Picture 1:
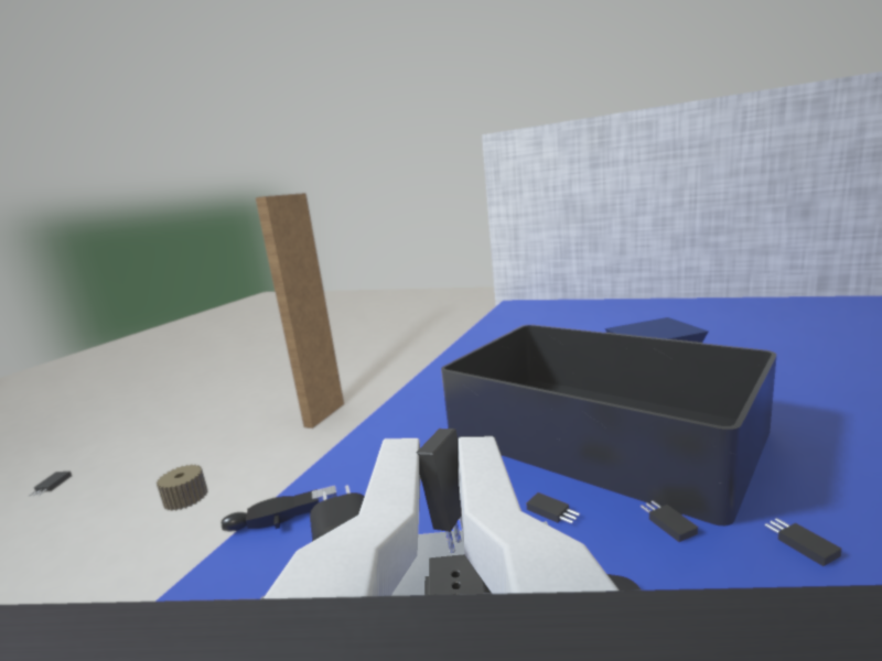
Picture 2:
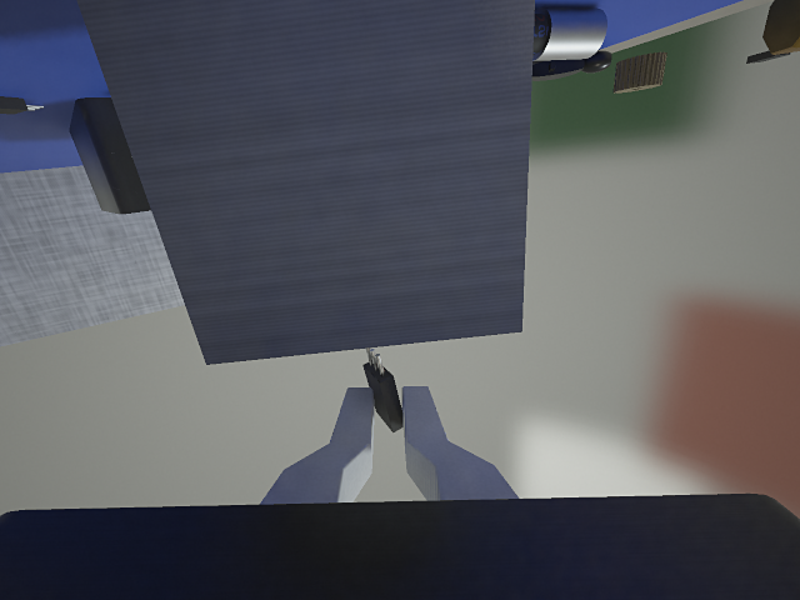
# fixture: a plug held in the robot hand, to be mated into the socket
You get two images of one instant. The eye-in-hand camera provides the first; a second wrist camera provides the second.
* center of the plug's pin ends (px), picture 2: (372, 349)
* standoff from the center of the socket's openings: 9.4 mm

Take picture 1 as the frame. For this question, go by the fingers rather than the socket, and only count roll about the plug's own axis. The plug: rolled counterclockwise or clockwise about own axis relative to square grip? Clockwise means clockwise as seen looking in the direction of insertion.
clockwise
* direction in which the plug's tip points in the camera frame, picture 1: [0.21, 0.95, 0.22]

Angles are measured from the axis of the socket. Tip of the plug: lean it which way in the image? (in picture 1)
Left

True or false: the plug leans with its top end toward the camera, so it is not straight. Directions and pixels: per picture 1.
False

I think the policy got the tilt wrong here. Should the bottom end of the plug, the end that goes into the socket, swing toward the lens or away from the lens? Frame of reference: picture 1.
away
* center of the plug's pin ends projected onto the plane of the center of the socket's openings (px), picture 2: (367, 319)
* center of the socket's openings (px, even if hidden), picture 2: (373, 324)
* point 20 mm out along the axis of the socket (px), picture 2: (382, 387)
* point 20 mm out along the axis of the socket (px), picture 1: (447, 511)
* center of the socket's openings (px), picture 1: (456, 585)

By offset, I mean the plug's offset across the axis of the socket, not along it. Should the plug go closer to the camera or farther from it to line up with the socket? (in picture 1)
Closer

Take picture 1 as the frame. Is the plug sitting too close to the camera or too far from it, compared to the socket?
Too far

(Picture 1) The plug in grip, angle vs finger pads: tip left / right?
right

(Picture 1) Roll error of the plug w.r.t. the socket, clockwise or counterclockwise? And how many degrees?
clockwise, 27 degrees

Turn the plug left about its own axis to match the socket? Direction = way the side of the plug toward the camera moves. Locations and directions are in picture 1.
no

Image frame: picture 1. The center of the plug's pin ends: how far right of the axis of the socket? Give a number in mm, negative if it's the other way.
+1.9

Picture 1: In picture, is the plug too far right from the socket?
Yes
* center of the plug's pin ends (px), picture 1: (458, 540)
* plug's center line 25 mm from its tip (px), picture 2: (390, 417)
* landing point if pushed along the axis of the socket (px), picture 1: (462, 573)
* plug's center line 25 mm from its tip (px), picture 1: (436, 443)

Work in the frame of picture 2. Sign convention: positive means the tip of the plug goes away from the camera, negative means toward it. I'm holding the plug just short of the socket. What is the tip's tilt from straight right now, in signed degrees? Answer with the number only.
-3

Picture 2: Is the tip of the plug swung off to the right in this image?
No.
